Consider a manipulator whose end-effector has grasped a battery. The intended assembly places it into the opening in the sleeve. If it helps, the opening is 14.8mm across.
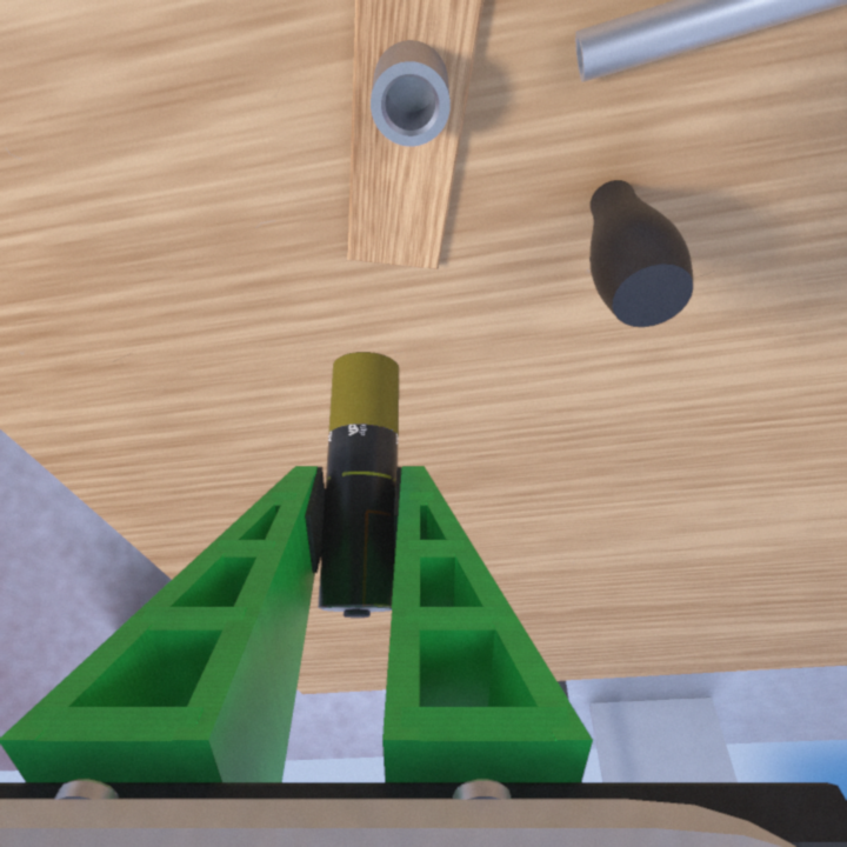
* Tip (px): (366, 366)
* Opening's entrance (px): (410, 106)
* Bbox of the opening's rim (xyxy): [385, 78, 435, 132]
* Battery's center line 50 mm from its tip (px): (357, 609)
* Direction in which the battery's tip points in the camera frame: [0.00, -0.93, 0.37]
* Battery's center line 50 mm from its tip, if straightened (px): (347, 585)
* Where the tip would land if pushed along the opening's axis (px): (383, 167)

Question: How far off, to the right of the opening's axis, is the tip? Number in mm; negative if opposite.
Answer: -6.8

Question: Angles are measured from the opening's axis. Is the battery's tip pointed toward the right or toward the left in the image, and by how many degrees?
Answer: Toward the left, 1.8°

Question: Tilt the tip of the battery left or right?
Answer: Right

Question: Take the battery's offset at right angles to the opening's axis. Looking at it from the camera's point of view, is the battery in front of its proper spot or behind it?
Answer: behind

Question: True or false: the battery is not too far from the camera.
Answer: False

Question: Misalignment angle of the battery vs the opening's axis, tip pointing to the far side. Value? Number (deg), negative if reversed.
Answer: -18.7

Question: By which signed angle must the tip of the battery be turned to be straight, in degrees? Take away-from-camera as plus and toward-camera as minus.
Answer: +18.7°
